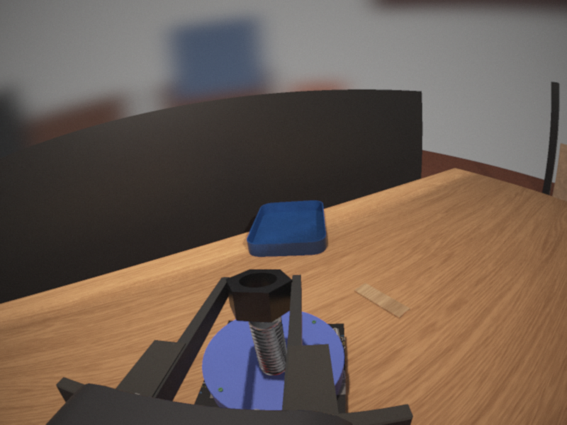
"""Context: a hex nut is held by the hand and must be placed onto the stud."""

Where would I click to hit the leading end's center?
(261, 307)

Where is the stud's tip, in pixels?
(264, 316)

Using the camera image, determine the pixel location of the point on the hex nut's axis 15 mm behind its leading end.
(258, 287)

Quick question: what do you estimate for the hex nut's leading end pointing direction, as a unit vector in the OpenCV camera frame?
[0.07, 0.99, 0.15]

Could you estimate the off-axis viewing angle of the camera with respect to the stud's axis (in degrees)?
47.0

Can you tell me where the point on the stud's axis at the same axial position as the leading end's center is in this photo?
(262, 306)

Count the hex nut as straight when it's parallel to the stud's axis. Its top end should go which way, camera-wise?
Toward the camera.
